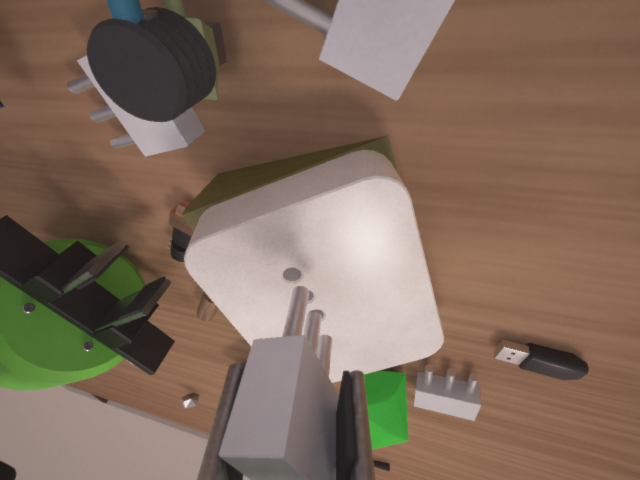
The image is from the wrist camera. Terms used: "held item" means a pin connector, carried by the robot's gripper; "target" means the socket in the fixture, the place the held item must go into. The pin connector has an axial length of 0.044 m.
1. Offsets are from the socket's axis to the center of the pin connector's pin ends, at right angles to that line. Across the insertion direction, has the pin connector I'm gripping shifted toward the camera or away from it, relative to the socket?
It has shifted toward the camera.
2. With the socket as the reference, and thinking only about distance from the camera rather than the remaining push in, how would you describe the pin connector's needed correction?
Further from the camera
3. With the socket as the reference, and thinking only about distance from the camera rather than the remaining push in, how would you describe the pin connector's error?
Closer to the camera than the target
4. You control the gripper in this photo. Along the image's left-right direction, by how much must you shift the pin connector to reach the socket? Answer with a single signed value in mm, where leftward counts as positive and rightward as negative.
+3 mm
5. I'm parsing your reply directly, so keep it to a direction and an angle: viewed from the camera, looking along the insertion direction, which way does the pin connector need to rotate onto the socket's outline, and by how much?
counterclockwise 3°
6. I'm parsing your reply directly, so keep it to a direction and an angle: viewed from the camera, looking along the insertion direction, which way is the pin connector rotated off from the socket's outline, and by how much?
clockwise 3°
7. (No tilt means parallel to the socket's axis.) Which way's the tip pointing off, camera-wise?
Toward the camera.
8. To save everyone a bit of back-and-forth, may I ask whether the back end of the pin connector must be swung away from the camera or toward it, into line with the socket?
Toward
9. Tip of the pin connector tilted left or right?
Right
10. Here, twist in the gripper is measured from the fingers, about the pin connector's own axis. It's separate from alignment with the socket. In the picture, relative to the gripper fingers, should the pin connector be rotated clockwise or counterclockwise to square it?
It should be rotated clockwise.
